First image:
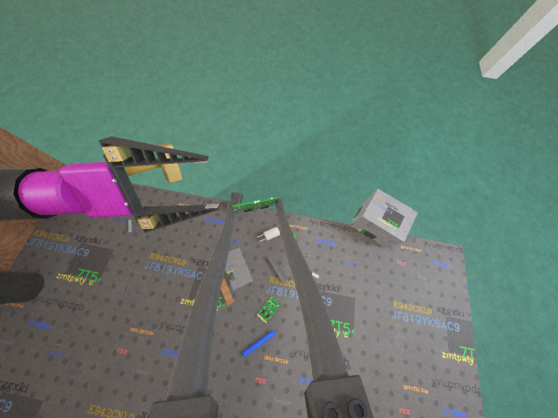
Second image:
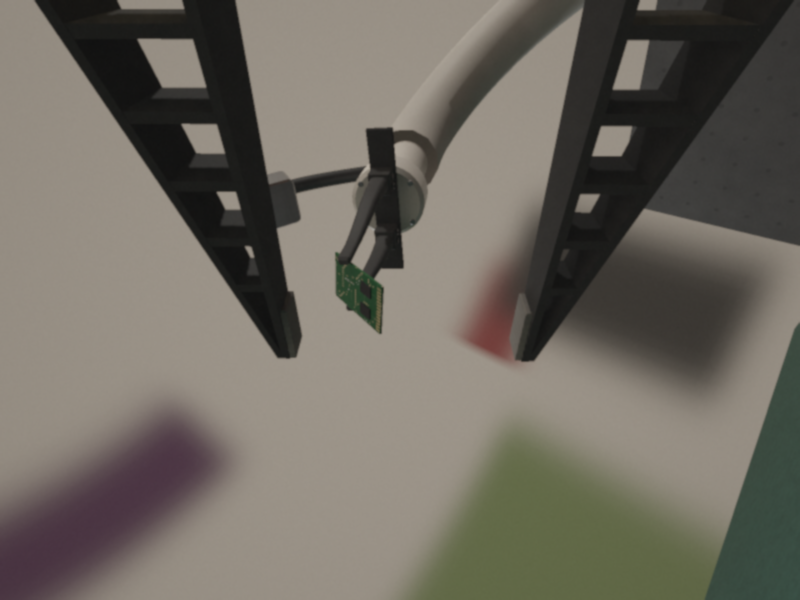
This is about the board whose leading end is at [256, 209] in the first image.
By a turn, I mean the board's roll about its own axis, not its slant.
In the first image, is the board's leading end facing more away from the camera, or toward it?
away
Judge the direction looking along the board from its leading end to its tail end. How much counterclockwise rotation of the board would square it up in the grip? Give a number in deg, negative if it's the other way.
9
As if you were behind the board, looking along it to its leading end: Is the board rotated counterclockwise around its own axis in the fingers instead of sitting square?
yes
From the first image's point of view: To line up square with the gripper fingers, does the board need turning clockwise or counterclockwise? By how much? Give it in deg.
9° clockwise
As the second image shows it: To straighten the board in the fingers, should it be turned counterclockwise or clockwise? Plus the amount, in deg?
9° counterclockwise
